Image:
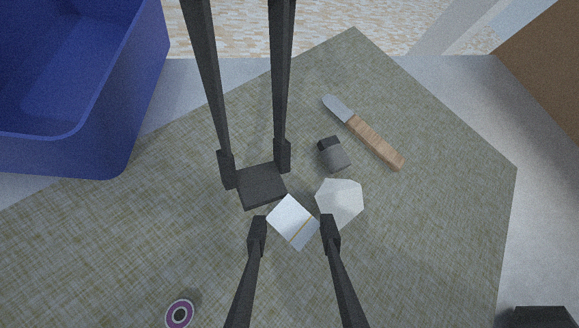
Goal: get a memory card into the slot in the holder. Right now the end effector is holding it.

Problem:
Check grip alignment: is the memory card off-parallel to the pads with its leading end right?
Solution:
No
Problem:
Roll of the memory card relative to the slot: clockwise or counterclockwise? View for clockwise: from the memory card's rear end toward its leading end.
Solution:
Counterclockwise
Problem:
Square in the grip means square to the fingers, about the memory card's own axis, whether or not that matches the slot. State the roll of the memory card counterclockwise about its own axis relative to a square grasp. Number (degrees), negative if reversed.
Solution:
-8
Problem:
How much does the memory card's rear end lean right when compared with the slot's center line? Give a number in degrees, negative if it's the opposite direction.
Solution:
24
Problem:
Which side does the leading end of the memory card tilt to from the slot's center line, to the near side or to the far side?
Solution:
Near side
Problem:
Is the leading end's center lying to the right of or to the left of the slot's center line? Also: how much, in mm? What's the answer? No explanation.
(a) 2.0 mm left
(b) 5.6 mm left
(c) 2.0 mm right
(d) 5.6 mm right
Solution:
d
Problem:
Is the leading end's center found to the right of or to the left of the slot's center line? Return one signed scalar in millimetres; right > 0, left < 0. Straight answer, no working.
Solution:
5.6
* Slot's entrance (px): (266, 202)
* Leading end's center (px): (276, 205)
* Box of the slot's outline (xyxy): [250, 196, 282, 208]
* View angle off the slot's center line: 76°
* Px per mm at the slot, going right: 1.4
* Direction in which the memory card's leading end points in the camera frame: [-0.73, -0.66, 0.15]
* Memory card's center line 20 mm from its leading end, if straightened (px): (287, 232)
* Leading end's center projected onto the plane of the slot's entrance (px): (273, 198)
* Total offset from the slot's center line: 6.3 mm
